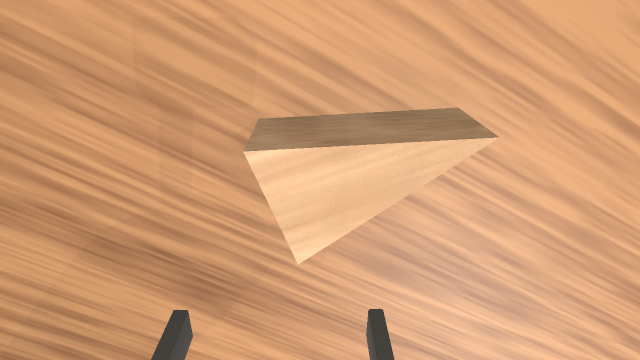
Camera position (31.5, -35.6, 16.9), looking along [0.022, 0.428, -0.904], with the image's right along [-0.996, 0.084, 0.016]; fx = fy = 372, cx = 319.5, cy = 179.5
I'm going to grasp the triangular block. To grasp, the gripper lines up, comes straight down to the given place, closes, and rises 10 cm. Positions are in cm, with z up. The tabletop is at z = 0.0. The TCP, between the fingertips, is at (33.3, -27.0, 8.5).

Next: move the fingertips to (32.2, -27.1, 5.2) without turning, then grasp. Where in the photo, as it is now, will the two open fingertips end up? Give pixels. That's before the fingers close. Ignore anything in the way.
(247, 251) and (385, 251)

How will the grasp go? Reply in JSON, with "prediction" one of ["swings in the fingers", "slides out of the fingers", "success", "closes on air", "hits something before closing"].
{"prediction": "closes on air"}

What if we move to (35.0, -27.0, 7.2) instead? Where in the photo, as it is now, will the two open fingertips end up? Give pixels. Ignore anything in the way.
(153, 294) and (311, 293)

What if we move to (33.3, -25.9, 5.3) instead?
(222, 279) and (357, 279)

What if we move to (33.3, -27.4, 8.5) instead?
(189, 312) and (366, 311)

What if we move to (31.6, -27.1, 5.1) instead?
(261, 247) and (398, 247)
